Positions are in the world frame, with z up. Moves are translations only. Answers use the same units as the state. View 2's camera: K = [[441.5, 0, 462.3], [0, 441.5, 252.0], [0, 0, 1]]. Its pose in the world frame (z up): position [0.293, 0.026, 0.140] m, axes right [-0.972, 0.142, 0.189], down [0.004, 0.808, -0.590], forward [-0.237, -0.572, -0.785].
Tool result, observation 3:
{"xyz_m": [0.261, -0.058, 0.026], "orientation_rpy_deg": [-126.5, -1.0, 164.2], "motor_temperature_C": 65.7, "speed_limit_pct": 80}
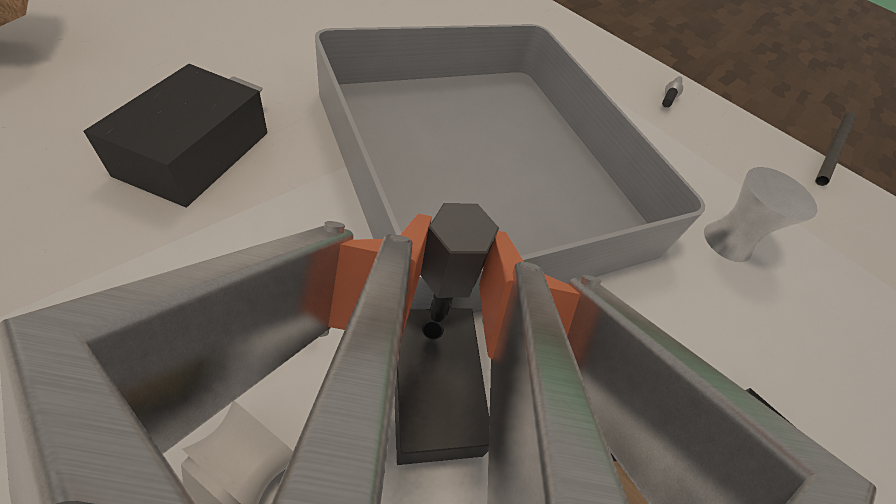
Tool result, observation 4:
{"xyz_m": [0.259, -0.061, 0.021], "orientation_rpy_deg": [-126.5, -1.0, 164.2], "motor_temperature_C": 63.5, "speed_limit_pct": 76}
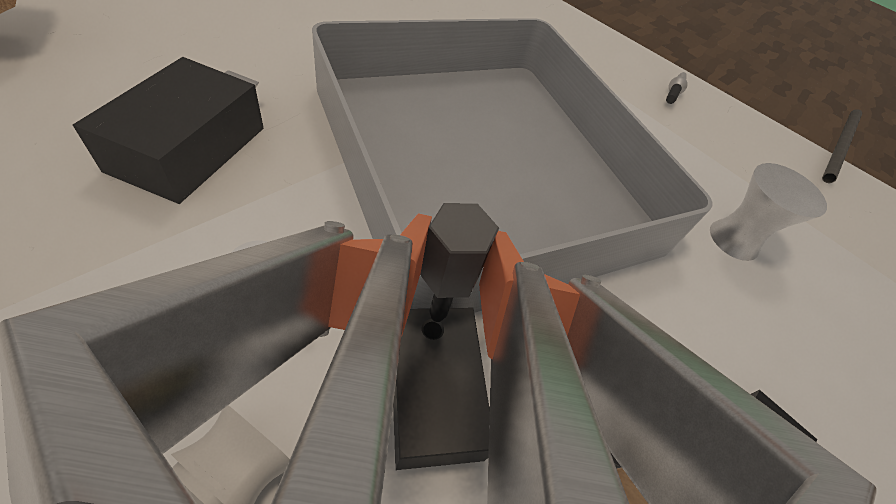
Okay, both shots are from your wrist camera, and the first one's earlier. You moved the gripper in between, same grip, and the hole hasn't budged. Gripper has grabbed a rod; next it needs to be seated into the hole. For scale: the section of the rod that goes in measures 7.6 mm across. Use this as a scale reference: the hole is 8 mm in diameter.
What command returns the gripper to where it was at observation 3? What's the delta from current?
[0.002, 0.003, 0.005]
